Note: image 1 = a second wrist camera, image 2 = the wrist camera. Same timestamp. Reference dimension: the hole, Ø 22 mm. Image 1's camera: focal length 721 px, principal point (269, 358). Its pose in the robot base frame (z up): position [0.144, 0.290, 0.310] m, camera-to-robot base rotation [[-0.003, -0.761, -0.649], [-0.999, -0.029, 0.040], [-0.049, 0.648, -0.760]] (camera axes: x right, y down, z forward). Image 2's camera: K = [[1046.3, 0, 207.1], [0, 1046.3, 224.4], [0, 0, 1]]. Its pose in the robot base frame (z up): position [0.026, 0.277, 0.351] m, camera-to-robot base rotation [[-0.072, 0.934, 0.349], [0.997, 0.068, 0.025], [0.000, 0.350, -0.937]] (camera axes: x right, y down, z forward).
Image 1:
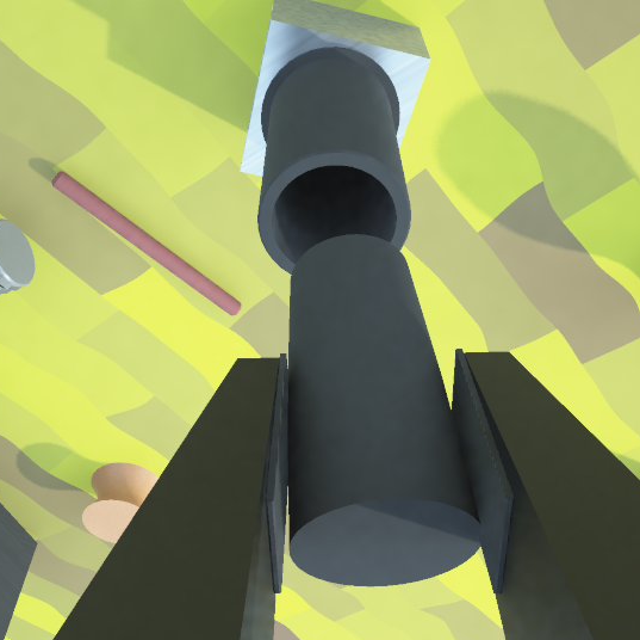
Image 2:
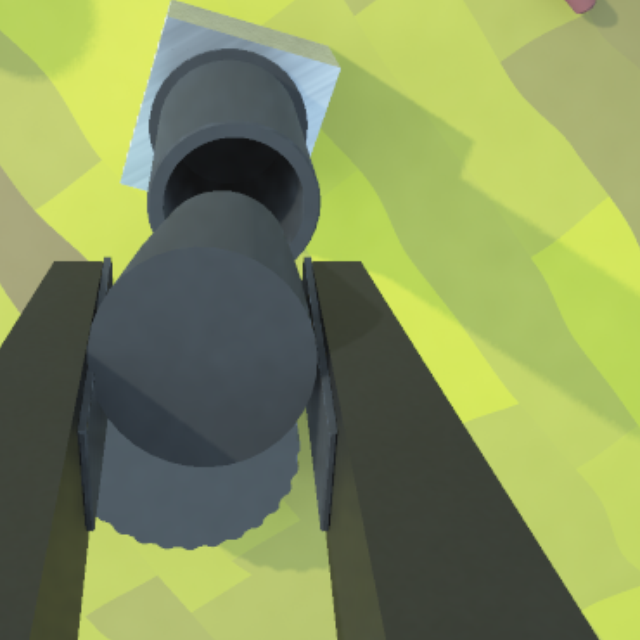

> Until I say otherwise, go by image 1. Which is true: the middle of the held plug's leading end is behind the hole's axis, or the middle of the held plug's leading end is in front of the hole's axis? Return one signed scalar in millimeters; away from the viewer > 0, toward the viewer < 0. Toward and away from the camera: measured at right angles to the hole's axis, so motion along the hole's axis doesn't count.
-1

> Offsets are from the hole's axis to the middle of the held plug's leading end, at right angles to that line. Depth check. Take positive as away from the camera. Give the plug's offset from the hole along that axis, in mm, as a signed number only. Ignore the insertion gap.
-1

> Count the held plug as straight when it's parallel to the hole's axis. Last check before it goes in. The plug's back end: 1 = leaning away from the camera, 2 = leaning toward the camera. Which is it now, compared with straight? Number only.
1

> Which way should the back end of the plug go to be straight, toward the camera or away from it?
Toward the camera, by 9°.

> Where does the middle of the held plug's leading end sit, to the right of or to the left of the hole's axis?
Right

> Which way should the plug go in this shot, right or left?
It should go left.

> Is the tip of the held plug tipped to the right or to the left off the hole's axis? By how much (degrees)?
Left, 3°

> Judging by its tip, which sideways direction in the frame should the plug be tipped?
Right
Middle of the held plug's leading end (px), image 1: (349, 280)
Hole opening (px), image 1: (333, 223)
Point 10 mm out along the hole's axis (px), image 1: (334, 253)
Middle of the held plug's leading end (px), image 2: (221, 256)
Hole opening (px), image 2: (233, 205)
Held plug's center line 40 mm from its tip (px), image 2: (204, 345)
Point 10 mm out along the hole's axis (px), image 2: (235, 228)
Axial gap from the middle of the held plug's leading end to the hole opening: 19 mm
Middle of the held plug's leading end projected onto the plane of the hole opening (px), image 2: (220, 210)
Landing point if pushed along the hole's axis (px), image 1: (345, 219)

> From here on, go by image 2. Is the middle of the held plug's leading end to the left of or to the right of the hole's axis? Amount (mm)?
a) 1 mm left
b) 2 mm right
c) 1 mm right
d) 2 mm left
d

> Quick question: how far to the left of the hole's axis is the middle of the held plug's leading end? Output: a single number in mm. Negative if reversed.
2
